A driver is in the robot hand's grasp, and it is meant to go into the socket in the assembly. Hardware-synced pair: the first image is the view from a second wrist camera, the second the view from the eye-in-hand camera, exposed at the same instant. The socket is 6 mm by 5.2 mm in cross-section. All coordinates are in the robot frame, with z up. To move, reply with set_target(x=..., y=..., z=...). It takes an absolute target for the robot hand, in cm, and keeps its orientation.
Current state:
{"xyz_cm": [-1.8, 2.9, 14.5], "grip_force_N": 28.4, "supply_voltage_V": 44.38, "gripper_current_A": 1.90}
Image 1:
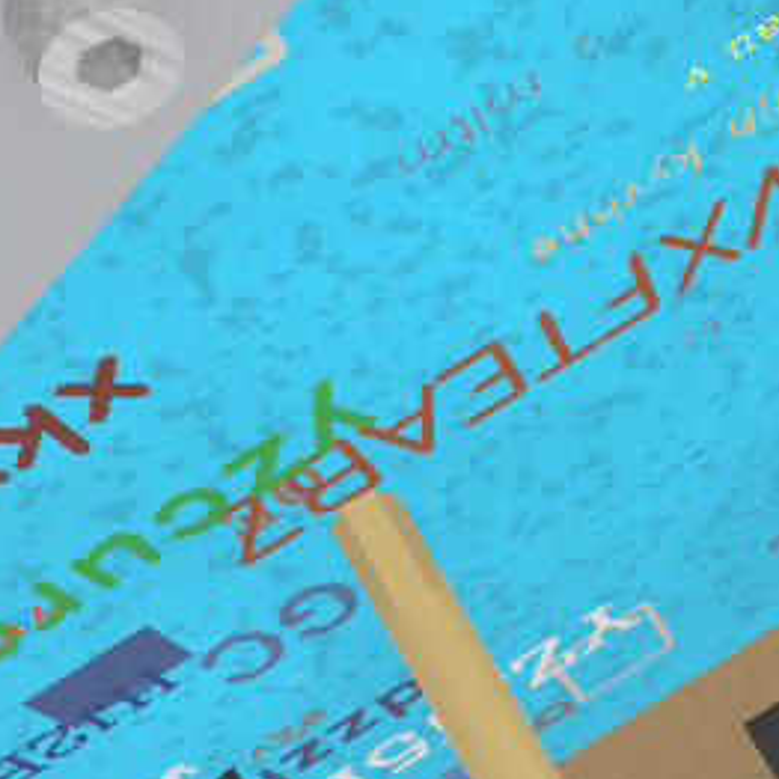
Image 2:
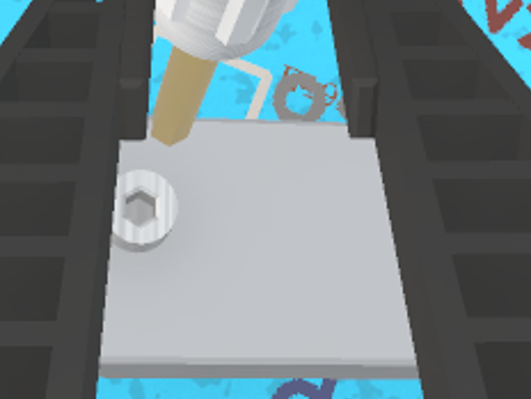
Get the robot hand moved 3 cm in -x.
set_target(x=-4.8, y=2.9, z=14.5)
